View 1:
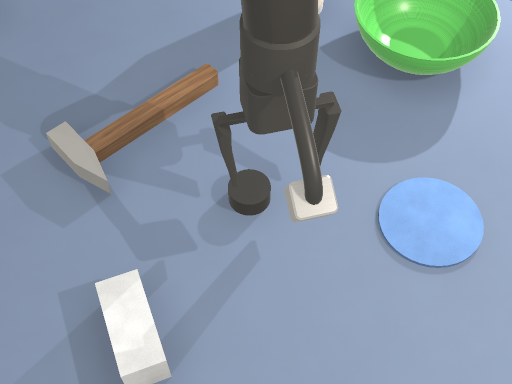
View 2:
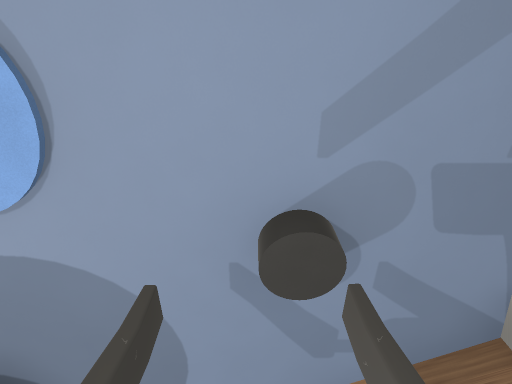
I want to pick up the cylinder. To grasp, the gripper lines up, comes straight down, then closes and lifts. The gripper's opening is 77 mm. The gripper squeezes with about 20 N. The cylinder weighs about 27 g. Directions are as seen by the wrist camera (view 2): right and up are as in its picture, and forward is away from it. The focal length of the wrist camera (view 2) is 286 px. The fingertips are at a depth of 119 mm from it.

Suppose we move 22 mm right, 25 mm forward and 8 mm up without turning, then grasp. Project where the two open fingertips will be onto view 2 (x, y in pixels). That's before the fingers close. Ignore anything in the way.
(221, 268) and (373, 267)

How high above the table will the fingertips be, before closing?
18 mm

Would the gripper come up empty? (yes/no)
no

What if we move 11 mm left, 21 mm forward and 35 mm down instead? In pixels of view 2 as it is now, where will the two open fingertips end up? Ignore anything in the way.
(152, 358) and (309, 357)

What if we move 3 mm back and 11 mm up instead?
(158, 278) and (346, 277)

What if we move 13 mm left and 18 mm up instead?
(129, 259) and (314, 258)

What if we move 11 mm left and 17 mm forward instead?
(149, 288) and (311, 287)
